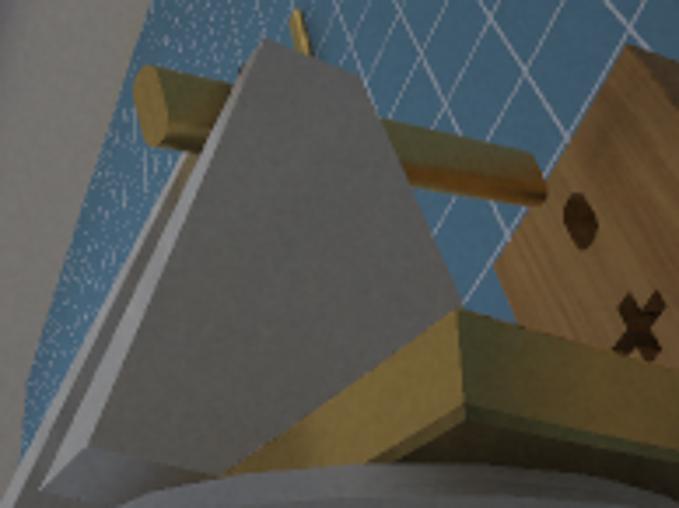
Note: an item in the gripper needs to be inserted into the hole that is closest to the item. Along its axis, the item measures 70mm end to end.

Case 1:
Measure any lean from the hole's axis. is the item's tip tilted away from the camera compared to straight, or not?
yes
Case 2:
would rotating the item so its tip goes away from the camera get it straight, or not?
no
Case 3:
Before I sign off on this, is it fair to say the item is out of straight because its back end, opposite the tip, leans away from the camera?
No
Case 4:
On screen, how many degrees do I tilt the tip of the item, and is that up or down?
2°, down
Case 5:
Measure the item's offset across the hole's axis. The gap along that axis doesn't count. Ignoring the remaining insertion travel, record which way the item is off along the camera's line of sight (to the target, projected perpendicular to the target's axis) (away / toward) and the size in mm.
Away, 6.0 mm
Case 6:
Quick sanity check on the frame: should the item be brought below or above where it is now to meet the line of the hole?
Below
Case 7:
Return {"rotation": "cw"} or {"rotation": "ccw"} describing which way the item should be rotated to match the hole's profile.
{"rotation": "ccw"}
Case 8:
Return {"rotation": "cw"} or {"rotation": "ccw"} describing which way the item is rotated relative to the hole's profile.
{"rotation": "cw"}
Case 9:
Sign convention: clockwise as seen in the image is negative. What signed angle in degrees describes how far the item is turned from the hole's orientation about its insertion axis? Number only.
-17
